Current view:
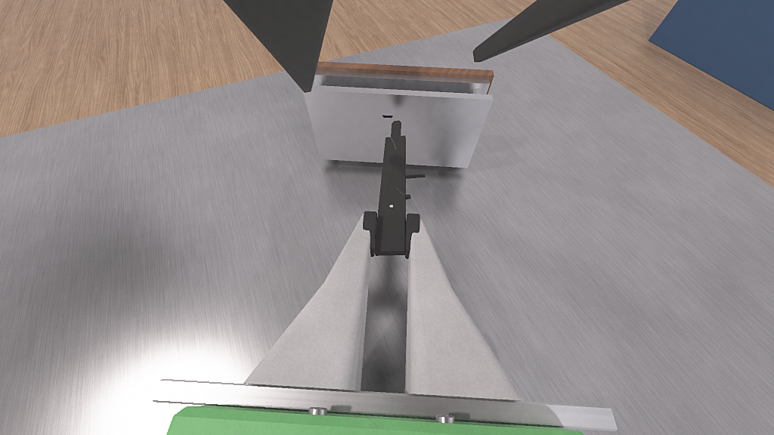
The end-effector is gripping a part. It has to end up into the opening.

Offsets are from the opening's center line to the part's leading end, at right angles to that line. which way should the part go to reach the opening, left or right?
left

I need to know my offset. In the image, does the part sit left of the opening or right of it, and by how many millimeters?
Right of it, 6 mm

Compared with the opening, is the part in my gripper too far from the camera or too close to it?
It's too close to the camera.
